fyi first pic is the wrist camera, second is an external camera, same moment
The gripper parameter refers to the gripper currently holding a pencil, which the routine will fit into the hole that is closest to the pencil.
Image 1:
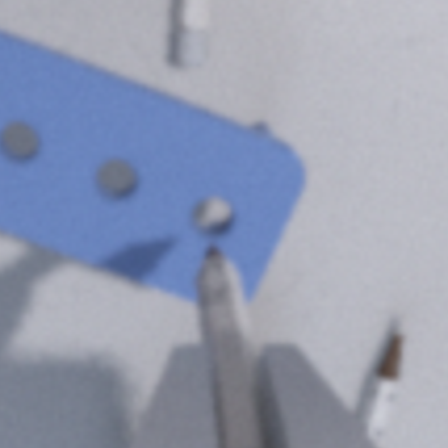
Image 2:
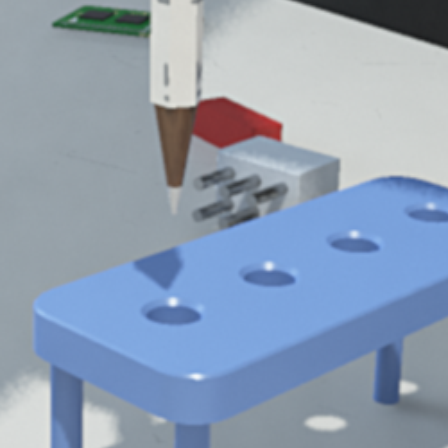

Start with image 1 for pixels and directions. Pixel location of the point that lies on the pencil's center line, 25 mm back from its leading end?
[219, 293]

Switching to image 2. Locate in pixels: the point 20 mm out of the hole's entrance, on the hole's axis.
[177, 181]

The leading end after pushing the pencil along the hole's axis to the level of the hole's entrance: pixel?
[171, 308]

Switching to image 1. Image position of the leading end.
[211, 244]

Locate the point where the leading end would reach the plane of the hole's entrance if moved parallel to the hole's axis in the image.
[208, 221]

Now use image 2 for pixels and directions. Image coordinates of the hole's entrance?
[173, 311]

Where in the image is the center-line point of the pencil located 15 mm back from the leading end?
[175, 112]

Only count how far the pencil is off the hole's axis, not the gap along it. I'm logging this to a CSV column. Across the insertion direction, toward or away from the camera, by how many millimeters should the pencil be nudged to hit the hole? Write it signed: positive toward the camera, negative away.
1.0

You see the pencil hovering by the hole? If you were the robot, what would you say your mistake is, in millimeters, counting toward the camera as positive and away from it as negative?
-1.0 mm

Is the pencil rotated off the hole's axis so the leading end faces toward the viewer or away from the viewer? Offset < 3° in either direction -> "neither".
neither

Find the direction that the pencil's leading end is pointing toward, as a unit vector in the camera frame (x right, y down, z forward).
[-0.03, 0.96, 0.29]

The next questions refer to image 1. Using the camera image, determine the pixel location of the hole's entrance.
[212, 218]

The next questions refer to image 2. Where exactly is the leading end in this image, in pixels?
[174, 213]

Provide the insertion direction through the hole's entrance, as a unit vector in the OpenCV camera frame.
[-0.03, 0.96, 0.28]

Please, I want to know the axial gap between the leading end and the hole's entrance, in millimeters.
14.8

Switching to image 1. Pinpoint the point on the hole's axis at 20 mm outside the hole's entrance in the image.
[217, 249]
